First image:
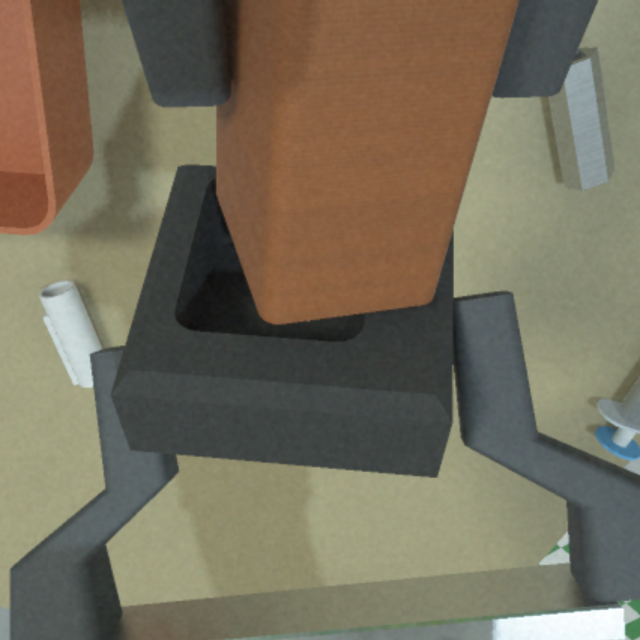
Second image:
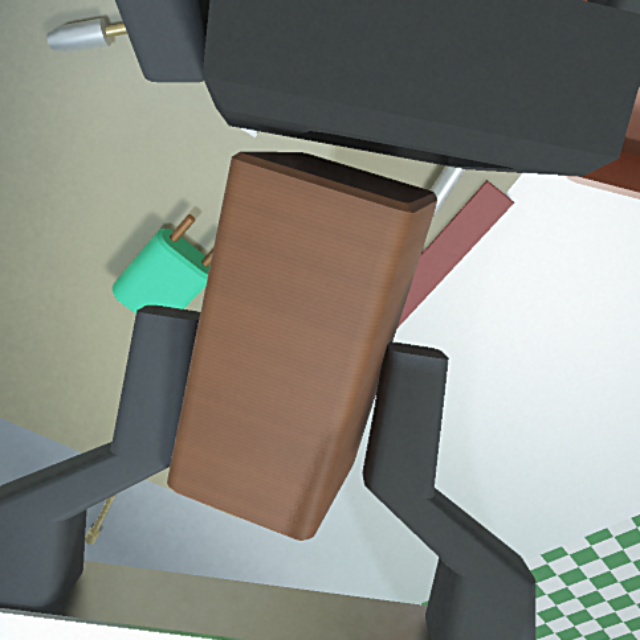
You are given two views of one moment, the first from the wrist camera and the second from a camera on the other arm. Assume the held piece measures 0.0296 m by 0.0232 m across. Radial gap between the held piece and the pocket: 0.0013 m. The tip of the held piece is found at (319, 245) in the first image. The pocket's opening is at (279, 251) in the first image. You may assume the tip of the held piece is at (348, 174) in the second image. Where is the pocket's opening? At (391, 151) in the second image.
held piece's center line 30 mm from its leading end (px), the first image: (348, 15)
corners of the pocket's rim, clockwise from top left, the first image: (210, 172), (376, 182), (362, 344), (169, 329)
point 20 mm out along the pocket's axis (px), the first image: (275, 127)
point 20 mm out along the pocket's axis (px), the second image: (364, 292)
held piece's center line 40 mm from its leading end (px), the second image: (280, 430)
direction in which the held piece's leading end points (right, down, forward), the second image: [0.26, -0.89, -0.38]
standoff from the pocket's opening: 4.0 mm
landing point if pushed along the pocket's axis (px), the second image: (353, 143)
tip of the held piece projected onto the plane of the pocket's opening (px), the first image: (318, 267)
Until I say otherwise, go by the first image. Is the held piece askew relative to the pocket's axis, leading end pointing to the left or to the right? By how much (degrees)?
left, 5°
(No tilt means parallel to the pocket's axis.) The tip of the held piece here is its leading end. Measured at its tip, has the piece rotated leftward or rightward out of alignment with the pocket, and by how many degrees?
Leftward, 5°
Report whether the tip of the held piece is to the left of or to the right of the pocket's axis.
right
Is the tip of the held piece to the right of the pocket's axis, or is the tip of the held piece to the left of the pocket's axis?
right
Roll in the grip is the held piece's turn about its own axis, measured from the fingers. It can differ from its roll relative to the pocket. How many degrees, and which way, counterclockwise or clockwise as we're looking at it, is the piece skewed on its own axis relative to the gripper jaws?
15 degrees counterclockwise
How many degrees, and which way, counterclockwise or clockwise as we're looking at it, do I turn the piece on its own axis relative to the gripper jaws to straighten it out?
15 degrees clockwise
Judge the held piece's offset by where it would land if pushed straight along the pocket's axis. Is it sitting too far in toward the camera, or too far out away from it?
Too far in toward the camera
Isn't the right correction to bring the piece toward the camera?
No
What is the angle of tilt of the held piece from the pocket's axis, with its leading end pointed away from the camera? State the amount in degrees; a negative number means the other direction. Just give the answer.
-5
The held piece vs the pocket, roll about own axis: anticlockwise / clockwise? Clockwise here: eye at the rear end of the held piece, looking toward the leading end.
anticlockwise
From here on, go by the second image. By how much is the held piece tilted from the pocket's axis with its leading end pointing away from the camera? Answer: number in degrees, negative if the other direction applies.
-5
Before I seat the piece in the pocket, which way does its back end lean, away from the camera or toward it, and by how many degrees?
Away from the camera, by 5 degrees.
